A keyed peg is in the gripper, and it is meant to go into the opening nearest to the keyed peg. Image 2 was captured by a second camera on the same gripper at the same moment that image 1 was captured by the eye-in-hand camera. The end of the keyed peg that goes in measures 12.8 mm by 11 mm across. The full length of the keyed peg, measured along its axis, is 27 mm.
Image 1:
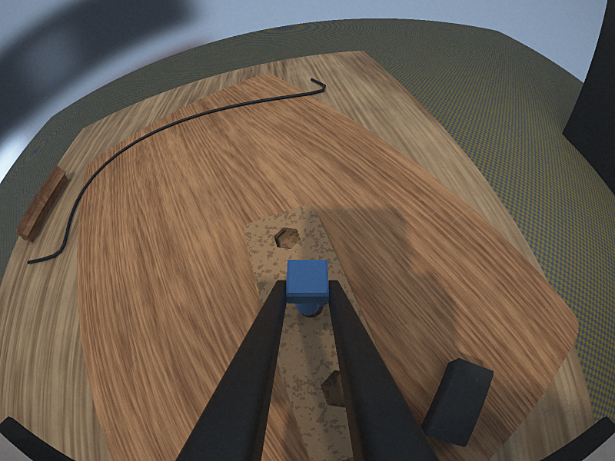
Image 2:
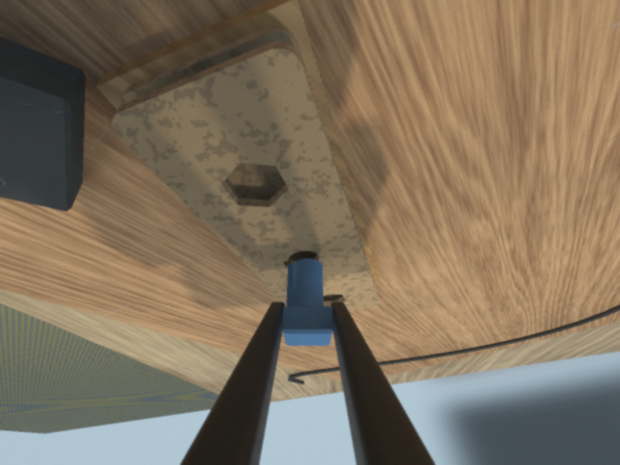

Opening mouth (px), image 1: [310, 305]
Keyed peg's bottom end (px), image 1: [307, 304]
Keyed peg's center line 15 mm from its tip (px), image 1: [307, 290]
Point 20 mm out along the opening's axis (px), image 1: [306, 288]
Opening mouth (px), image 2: [303, 259]
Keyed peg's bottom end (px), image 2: [307, 266]
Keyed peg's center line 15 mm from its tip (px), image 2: [307, 304]
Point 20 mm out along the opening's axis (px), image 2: [309, 309]
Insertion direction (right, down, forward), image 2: [-0.11, -0.81, 0.57]
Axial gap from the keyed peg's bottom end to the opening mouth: 3 mm
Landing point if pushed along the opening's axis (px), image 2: [306, 258]
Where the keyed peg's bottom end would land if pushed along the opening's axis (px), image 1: [308, 306]
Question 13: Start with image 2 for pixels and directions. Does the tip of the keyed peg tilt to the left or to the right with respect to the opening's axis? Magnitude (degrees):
6° right
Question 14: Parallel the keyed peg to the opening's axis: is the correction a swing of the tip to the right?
No
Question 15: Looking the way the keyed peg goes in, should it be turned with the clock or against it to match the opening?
Against it
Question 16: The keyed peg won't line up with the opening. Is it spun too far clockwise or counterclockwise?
It's spun 18° too far clockwise.
